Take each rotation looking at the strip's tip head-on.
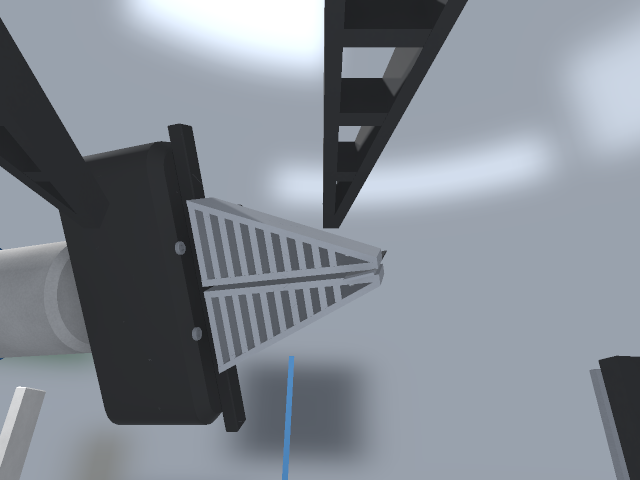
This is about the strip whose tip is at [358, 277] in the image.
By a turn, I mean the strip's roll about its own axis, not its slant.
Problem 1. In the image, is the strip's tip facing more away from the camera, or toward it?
toward

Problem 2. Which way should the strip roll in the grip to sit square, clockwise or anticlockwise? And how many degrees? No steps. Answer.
clockwise, 8 degrees
